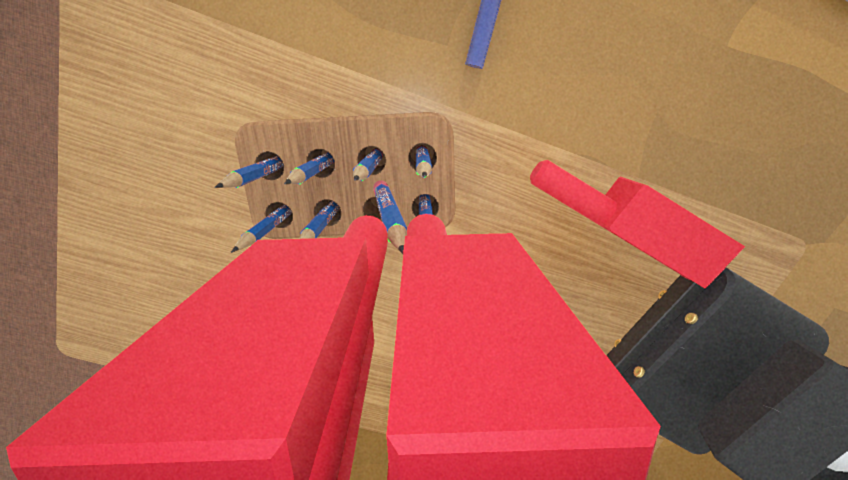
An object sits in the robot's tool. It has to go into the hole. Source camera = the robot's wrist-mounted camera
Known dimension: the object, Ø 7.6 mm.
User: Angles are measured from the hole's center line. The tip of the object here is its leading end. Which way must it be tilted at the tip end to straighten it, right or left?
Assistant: right

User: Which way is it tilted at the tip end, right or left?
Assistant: left

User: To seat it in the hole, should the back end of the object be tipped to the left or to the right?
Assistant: left

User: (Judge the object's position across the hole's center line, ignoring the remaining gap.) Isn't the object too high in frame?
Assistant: Yes

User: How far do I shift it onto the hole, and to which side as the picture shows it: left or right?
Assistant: 5 mm to the left

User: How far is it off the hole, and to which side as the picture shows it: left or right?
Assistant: 5 mm to the right
